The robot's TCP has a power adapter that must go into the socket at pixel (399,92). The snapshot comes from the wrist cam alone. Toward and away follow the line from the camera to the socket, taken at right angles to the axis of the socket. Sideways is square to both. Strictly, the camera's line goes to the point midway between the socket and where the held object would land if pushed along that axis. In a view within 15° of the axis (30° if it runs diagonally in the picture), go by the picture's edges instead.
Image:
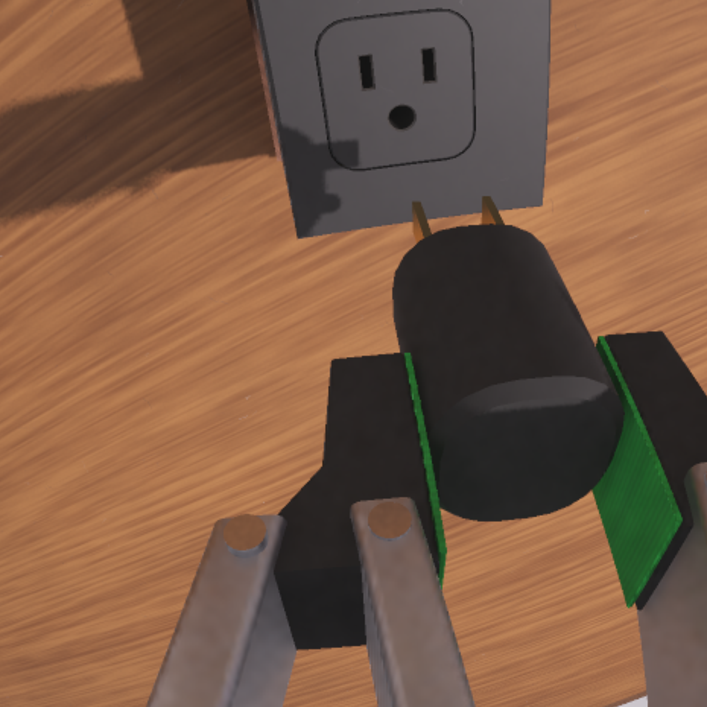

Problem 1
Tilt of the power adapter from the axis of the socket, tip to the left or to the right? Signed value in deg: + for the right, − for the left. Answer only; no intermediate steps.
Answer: +3
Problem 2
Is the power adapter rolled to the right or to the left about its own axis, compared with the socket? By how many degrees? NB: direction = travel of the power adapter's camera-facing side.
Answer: right, 1°
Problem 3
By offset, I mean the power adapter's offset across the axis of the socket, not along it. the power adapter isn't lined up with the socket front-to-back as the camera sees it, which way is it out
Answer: back, away from the camera
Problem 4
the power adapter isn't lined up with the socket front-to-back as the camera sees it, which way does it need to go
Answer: forward, toward the camera
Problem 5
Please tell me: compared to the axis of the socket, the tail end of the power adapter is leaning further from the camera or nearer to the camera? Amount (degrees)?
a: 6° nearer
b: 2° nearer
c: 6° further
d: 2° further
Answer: b
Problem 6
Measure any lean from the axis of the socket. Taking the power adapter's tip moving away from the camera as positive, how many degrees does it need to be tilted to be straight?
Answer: -2°
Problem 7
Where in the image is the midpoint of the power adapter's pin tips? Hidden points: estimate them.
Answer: (450, 236)
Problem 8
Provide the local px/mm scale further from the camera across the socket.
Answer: 4.5
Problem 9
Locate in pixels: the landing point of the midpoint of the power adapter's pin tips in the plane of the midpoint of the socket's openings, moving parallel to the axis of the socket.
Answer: (415, 168)
